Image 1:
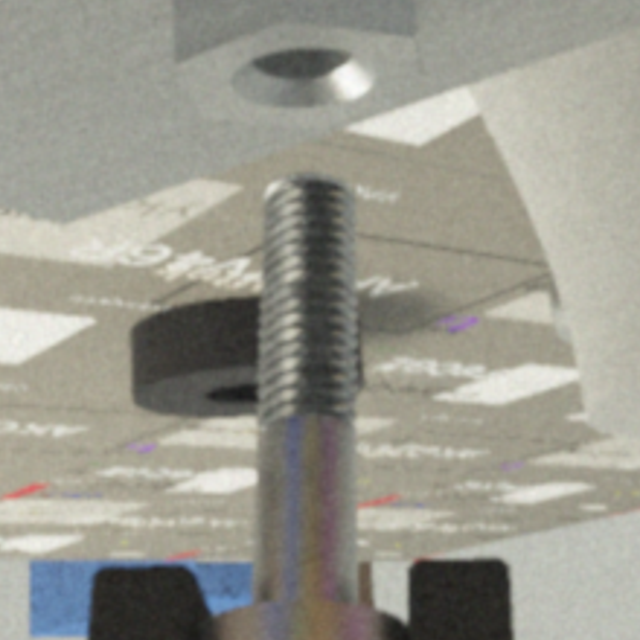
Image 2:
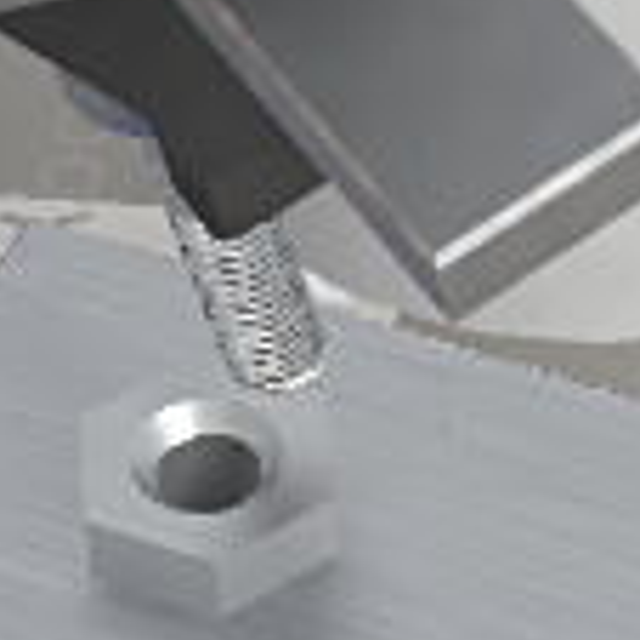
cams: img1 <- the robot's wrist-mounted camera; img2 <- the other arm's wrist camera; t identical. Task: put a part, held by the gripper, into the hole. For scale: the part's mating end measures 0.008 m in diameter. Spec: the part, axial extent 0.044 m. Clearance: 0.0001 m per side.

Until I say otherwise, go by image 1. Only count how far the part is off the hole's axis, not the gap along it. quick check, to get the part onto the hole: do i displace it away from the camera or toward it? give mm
toward the camera, 6.5 mm
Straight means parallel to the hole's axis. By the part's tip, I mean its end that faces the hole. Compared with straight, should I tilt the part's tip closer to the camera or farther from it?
Closer to the camera.
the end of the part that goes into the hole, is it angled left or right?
right
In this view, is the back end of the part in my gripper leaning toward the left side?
Yes
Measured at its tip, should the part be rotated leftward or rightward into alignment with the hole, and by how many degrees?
Leftward, 4°
